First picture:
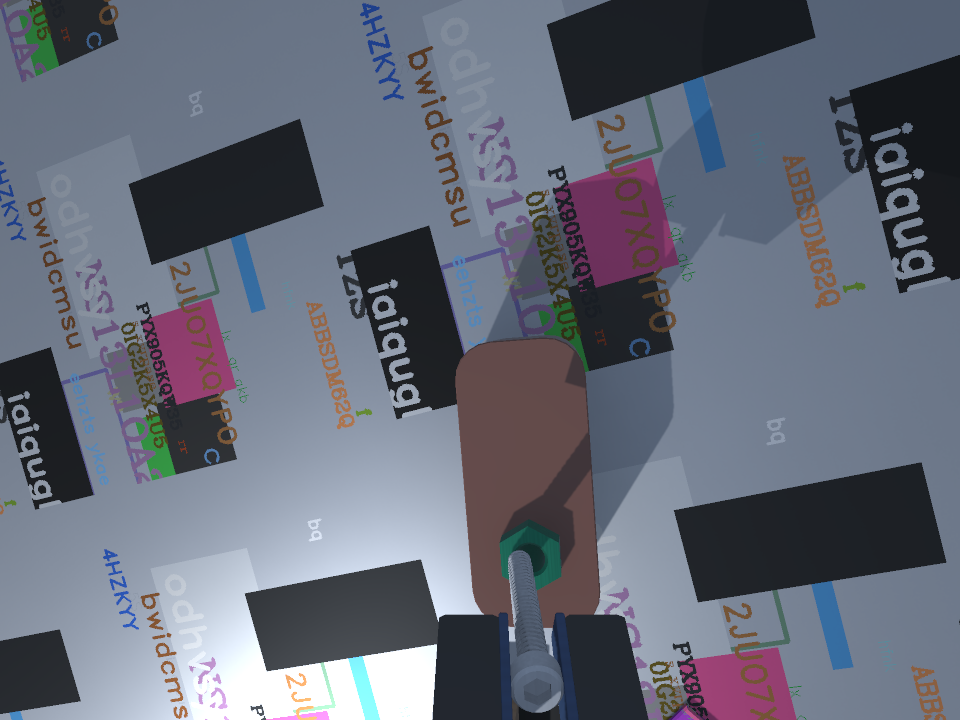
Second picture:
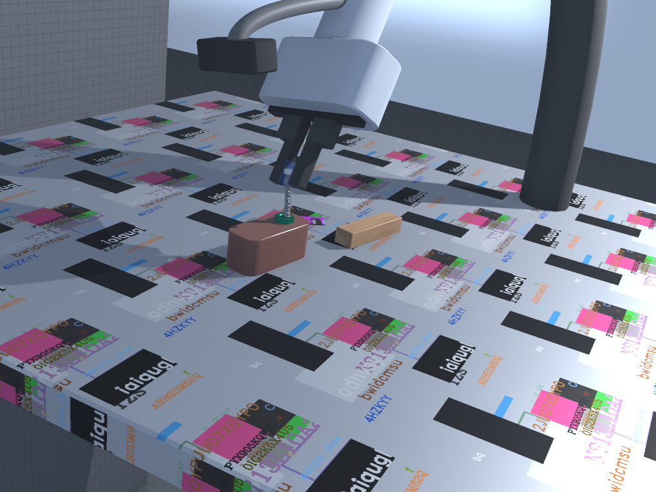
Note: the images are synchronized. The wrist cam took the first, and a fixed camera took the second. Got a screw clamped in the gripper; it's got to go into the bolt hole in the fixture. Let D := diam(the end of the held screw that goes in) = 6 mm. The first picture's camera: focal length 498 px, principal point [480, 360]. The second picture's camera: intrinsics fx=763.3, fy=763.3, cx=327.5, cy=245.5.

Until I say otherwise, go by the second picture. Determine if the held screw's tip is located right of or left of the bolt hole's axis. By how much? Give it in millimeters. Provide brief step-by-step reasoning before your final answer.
Tip at [286, 216], bolt hole at [284, 215]
Gap along the axis ≈ 0.7 mm
Pushed straight in, it lands at [286, 216]
Its miss has a component of 2.4 px right
Scale that way ≈ 1.17 px/mm
Offset = 2.4 / 1.17 = 2.1 mm
Answer: right, 2.1 mm
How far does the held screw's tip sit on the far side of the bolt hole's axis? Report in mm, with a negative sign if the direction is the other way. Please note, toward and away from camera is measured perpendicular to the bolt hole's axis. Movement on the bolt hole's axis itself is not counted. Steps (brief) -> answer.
The second picture: tip at [286, 216], bolt hole at [284, 215]
The first picture: tip at [519, 560], bolt hole at [530, 559]
Let g be the gap along the axis, d the offset away from the second picture's camera, and s the offset to the right in the second picture
s ≈ 2.0 mm
In the second picture it looks -0.1 mm out along the axis: 0.93 g + 0.36 d = -0.1
In the first picture it looks -2.7 mm across the axis (right is positive): 0.78 d - 0.63 s = -2.7
Solving: g = 0.6 mm, d = -1.8 mm
Answer: -1.8
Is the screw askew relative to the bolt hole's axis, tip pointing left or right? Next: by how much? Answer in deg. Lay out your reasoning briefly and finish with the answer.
Tip at [286, 216]
30 mm back along its center line: [288, 181]
If it were straight, that would be at [290, 183]
The difference has a component of 2.1 px left
At about 1.19 px/mm, that's 2.1 / 1.19 = 1.8 mm
Its tail end leans asin(1.8 / 30) = 3° that way, so its tip points right
Answer: right, 3°
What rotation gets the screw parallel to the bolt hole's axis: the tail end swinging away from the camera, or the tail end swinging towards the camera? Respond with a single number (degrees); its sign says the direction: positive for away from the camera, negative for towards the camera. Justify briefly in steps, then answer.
If it were straight, the screw would be seen about 69° from end-on
It's seen about 79° from end-on
Its tail end leans 79 - 69 = 10° away from the camera, so its tip points towards the camera
Answer: -10
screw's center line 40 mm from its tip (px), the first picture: [537, 688]
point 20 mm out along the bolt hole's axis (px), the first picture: [523, 603]
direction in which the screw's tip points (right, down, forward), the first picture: [0.00, -0.16, 0.99]
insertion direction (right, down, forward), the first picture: [0.17, -0.07, 0.98]
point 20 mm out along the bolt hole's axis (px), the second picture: [287, 194]
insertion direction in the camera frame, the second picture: [-0.13, 0.91, 0.39]
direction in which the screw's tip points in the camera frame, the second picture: [-0.07, 0.97, 0.23]
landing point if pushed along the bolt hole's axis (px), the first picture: [519, 559]
